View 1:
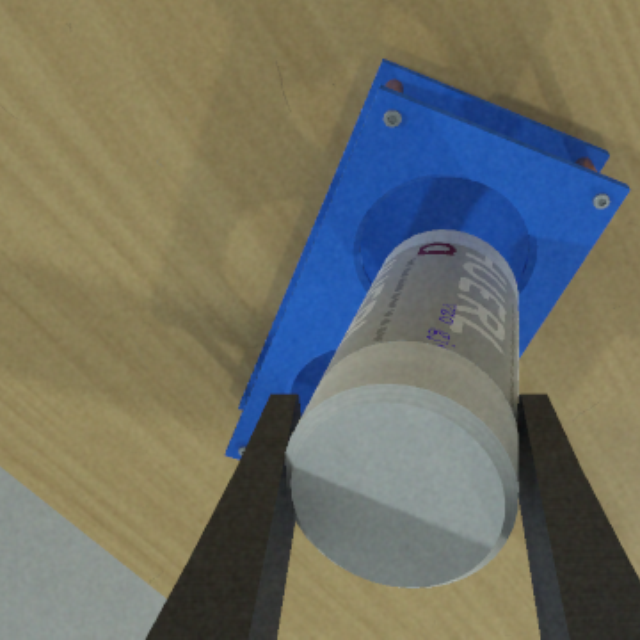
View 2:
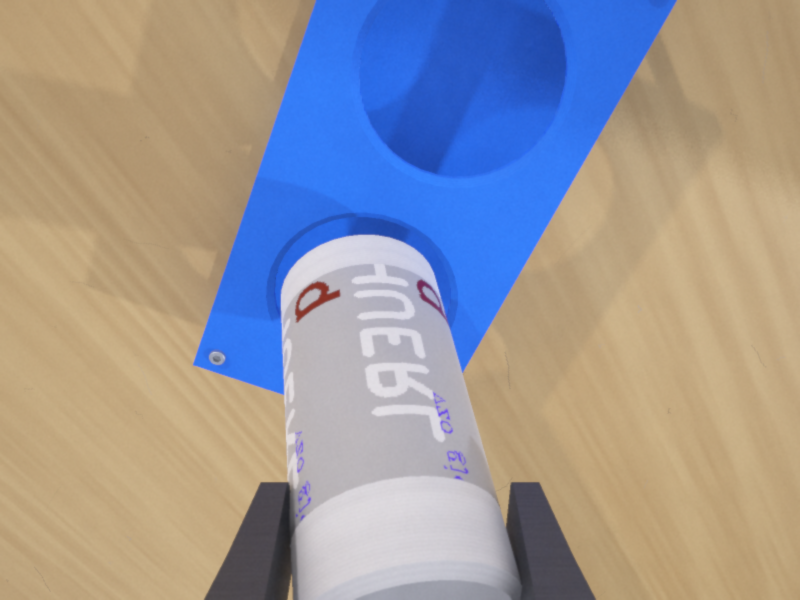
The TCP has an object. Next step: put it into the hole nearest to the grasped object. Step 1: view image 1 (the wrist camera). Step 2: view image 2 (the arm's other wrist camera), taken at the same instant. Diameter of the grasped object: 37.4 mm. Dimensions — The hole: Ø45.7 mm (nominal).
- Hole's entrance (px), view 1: (445, 255)
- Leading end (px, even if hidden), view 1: (446, 294)
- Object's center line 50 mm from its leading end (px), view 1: (421, 394)
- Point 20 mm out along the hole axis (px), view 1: (448, 300)
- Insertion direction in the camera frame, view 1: [0.00, -0.50, 0.87]
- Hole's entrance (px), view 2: (362, 301)
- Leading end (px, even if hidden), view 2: (358, 291)
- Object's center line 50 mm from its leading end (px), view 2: (386, 466)
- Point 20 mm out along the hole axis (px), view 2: (358, 344)
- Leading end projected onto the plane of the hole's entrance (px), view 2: (360, 276)
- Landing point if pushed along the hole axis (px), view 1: (445, 278)
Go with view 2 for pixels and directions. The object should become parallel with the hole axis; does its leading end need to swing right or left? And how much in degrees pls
Right, 10°
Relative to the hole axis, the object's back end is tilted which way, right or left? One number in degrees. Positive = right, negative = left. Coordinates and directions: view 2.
10
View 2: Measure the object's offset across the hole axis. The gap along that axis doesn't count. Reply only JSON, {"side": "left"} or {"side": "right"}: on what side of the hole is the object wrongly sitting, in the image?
{"side": "left"}
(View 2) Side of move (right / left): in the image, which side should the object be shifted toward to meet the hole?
Right
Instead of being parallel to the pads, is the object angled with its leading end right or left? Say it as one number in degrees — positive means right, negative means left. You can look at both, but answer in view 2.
-9
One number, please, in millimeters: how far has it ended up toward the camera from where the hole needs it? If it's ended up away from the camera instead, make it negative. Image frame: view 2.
+7.2 mm
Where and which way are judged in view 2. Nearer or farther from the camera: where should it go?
farther
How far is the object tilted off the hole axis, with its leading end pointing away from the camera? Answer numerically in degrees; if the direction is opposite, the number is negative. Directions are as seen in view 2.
-12
